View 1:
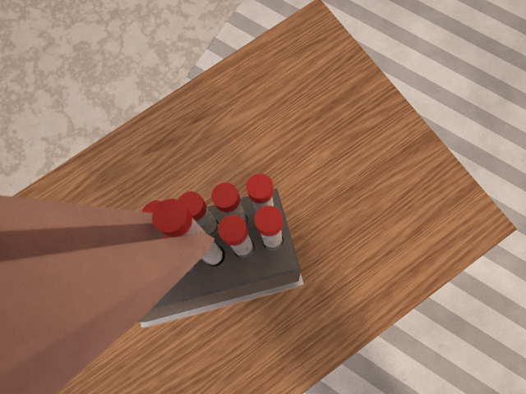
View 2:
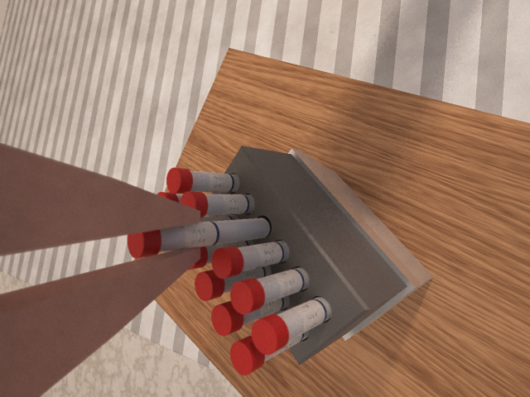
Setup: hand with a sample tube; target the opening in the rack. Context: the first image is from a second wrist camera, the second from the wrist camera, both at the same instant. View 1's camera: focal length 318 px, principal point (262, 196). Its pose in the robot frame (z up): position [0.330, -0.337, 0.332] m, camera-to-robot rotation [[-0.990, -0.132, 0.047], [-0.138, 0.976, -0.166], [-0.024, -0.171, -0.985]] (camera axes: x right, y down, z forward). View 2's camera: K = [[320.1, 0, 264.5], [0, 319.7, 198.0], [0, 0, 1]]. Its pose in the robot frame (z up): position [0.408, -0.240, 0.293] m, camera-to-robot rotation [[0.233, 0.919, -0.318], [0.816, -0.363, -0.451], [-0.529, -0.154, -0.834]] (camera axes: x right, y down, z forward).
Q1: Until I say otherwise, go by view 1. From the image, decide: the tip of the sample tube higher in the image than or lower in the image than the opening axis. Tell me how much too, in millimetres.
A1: 0.0 mm

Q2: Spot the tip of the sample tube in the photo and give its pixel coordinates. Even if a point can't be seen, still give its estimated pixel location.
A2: (213, 255)

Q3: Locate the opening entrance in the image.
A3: (214, 255)

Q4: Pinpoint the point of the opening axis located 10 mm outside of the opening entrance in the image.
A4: (210, 252)

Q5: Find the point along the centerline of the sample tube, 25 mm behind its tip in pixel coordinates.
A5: (203, 246)

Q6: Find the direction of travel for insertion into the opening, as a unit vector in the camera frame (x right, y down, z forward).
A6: [0.08, 0.38, 0.92]

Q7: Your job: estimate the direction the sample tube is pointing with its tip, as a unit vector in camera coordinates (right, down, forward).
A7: [0.08, 0.38, 0.92]

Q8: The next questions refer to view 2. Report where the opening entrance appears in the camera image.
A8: (262, 226)

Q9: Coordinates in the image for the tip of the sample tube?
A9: (263, 227)

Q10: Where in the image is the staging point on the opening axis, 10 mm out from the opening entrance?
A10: (250, 227)

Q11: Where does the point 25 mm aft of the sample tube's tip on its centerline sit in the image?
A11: (230, 231)

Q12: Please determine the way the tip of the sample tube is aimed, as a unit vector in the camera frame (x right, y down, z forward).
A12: [0.66, 0.00, 0.75]

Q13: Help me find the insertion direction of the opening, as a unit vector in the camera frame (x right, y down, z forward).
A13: [0.66, 0.00, 0.75]

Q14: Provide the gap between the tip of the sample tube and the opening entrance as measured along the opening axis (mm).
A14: 0.2

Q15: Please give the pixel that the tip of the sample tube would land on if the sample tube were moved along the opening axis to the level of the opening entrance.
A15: (263, 227)

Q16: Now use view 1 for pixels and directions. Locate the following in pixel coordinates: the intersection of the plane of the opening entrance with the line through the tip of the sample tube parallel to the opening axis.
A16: (213, 255)
